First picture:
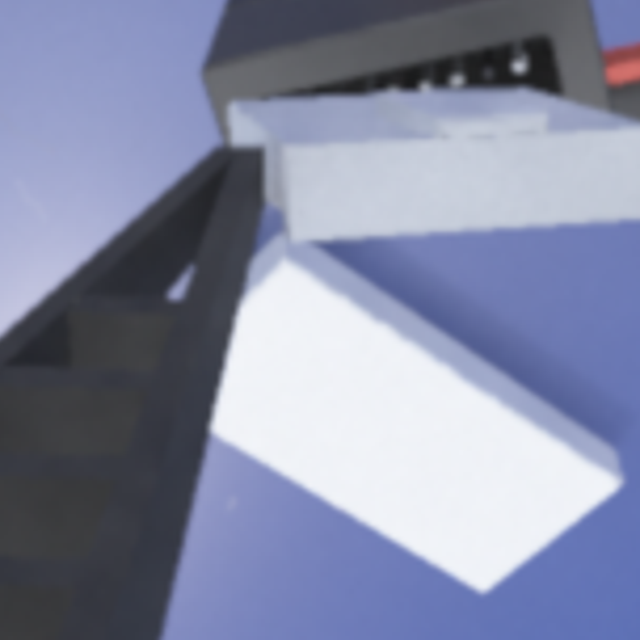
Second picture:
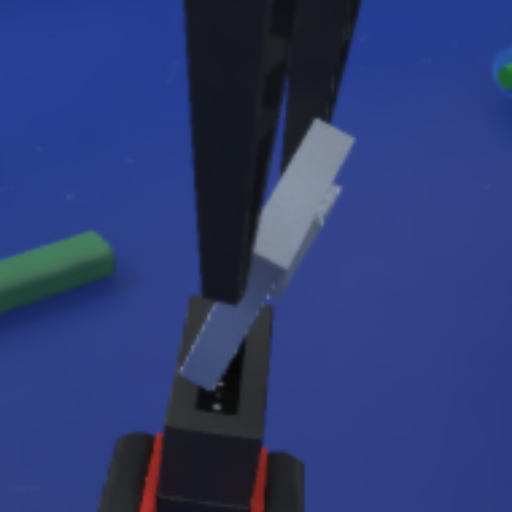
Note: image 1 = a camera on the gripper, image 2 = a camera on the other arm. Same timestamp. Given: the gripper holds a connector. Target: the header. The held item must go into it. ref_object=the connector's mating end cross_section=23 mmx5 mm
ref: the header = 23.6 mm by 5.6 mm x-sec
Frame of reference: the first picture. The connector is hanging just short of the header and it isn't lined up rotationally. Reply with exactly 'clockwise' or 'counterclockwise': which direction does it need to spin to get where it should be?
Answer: counterclockwise
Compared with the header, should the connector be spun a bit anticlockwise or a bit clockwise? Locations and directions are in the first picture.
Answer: anticlockwise
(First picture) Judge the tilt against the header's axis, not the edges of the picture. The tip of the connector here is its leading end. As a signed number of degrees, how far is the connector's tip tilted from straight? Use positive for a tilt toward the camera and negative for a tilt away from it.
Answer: -18°
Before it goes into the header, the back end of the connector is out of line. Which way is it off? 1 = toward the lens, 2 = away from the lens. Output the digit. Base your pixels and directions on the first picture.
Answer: 1
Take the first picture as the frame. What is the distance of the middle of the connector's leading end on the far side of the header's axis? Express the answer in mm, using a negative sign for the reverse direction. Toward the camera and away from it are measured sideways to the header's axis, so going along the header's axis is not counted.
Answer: 0.6
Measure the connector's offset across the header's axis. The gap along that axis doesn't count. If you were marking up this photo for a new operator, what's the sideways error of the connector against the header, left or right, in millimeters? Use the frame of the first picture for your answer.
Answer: Left, 1.9 mm
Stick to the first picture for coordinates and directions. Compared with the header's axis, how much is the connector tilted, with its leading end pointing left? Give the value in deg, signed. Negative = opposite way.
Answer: 14
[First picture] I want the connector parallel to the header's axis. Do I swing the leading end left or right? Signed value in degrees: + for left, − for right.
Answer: -14
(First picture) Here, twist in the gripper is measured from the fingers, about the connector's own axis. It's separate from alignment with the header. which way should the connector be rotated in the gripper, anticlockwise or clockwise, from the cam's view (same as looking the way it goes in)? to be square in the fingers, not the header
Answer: clockwise
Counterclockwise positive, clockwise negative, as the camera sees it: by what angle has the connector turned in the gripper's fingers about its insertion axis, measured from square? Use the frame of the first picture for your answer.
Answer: 3°
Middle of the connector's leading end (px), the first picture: (383, 127)
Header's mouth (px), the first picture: (410, 98)
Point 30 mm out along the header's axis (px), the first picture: (399, 287)
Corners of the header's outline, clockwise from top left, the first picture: (253, 99), (550, 32), (566, 98), (273, 162)
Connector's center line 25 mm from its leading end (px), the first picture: (475, 172)
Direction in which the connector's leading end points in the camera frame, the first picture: [-0.28, -0.14, 0.95]
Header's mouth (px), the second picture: (223, 358)
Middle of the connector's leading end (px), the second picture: (229, 323)
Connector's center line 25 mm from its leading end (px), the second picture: (290, 210)
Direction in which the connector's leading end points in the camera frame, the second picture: [-0.30, 0.73, 0.62]
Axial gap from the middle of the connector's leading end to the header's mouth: 4.7 mm
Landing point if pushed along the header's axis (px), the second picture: (225, 350)
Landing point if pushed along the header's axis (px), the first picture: (385, 103)
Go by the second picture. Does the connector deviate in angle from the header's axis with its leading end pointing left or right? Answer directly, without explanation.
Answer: Left
